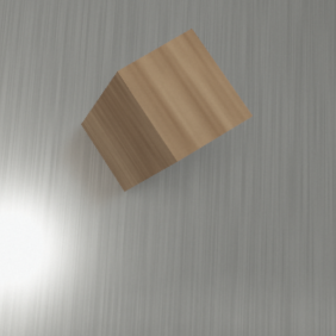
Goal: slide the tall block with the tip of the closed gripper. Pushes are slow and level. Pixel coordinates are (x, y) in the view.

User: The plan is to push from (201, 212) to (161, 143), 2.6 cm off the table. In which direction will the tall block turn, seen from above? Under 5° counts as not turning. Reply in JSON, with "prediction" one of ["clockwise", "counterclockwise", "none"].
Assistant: {"prediction": "none"}
